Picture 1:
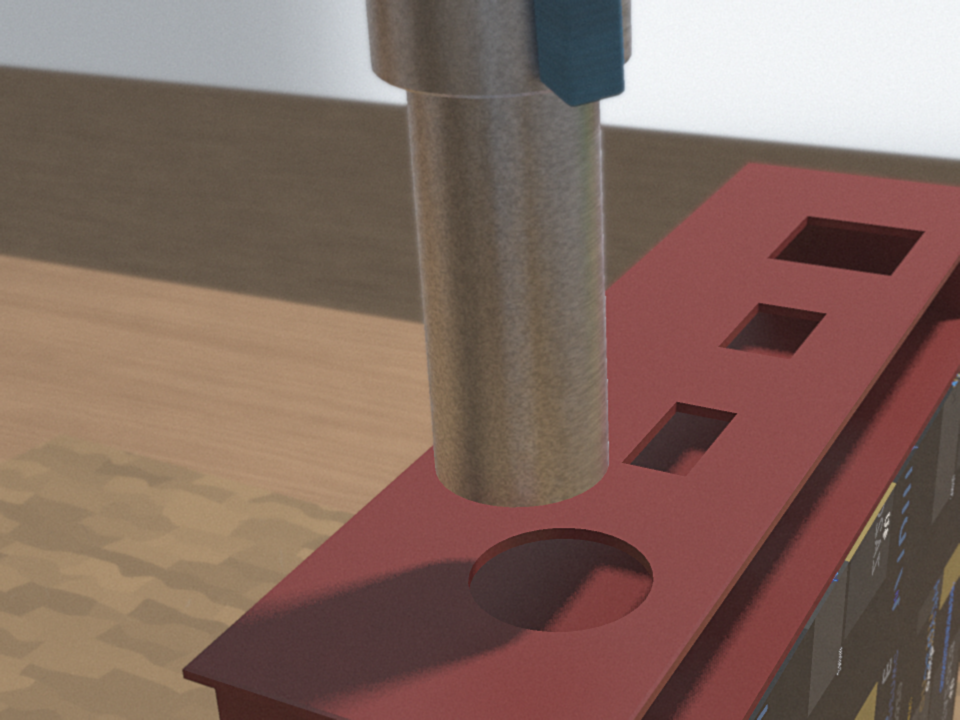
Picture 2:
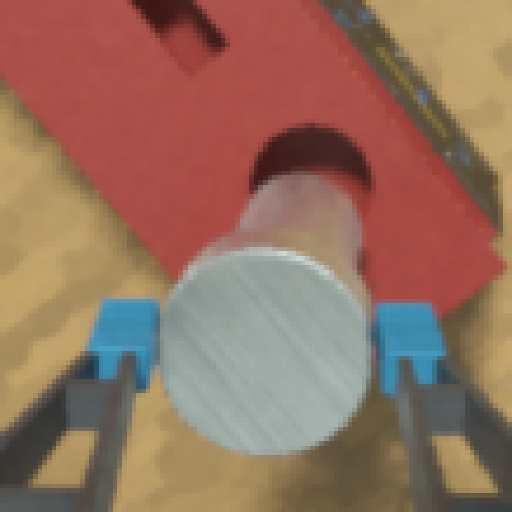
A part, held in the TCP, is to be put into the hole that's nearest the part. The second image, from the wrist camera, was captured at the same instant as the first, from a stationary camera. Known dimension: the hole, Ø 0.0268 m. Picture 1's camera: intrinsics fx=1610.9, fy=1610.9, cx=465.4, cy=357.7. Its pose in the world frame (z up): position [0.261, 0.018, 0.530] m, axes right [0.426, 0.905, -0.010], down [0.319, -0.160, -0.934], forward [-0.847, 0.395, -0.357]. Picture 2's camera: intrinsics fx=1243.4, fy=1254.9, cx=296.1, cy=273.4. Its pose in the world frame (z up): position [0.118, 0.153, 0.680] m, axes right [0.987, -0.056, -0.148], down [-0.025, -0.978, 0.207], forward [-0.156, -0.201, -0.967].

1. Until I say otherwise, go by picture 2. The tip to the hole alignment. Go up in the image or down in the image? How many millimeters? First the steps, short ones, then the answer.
Tip at x=301, y=233, hole at x=311, y=186
Gap along the axis ≈ 20.4 mm
Pushed straight in, it lands at x=309, y=208
Its miss has a component of 22.3 px down in the image
Scale that way ≈ 4.56 px/mm
Offset = 22.3 / 4.56 = 4.9 mm
Final answer: up, 4.9 mm
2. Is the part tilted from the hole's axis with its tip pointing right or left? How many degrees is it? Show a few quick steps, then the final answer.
Tip at x=301, y=233
50 mm back along its center line: x=276, y=312
If it were straight, that would be at x=276, y=312
The difference has a component of 0.0 px left
At about 6.13 px/mm, that's 0.0 / 6.13 = 0.0 mm
Its rear end leans asin(0.0 / 50) = 0° that way
Final answer: 0 degrees
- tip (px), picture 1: x=521, y=461
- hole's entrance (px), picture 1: x=560, y=577
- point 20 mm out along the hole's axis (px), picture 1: x=555, y=457
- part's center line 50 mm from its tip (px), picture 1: x=504, y=114
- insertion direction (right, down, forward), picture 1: [0.06, 0.90, 0.44]
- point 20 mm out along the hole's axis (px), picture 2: x=303, y=208
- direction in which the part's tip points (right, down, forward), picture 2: [0.08, -0.29, 0.95]
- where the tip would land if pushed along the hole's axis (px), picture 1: x=528, y=584
